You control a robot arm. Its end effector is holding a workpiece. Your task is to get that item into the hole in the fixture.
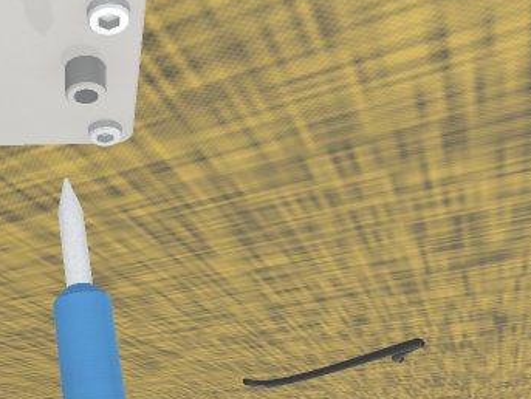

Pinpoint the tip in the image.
(66,179)
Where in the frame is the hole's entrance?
(85,96)
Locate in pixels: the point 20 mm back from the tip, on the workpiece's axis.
(81,302)
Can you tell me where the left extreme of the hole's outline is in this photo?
(73,96)
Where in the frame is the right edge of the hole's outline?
(98,96)
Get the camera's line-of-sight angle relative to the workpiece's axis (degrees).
61
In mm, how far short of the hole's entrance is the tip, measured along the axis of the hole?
14 mm
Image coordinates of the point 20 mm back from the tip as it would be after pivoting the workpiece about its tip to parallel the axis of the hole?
(66,304)
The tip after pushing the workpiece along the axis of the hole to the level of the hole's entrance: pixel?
(65,104)
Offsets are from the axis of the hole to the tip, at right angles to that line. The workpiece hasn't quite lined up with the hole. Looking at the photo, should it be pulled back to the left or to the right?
It should be pulled back to the right.
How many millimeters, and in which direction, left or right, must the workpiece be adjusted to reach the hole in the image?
3 mm, right
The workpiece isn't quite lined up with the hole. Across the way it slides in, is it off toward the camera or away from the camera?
away
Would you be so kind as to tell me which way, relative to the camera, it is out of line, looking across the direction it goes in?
Away from the camera
